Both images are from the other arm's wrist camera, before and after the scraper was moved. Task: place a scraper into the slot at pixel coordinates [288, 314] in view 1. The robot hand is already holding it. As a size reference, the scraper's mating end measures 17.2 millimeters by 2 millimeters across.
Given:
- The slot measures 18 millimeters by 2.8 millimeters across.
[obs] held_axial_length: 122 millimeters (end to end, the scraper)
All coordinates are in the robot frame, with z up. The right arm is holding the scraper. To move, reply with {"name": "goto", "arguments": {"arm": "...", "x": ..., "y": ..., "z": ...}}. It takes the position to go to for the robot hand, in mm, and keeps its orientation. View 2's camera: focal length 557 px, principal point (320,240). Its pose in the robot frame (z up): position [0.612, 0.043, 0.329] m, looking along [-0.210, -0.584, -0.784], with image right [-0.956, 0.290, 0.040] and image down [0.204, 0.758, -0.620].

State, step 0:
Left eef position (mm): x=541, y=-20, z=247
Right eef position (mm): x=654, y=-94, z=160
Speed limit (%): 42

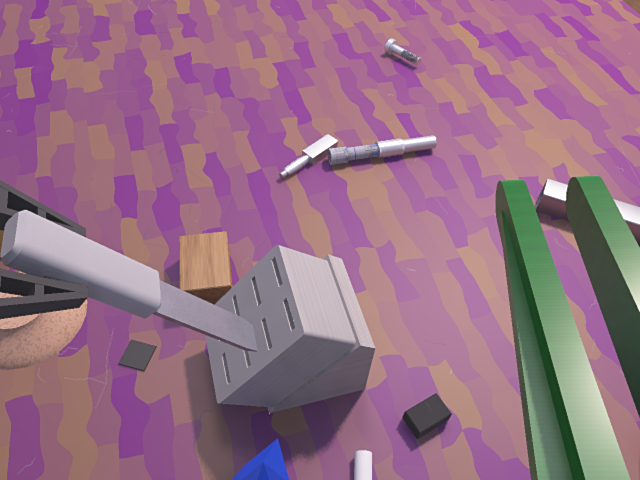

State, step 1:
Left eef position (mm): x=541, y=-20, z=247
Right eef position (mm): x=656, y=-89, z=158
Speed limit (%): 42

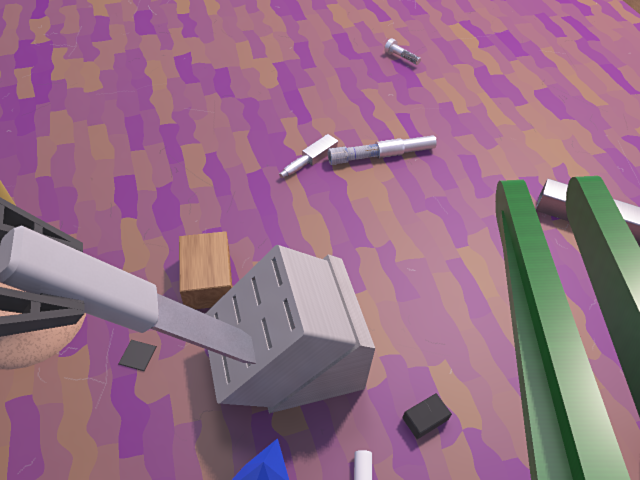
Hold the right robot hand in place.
{"name": "goto", "arguments": {"arm": "right", "x": 656, "y": -89, "z": 158}}
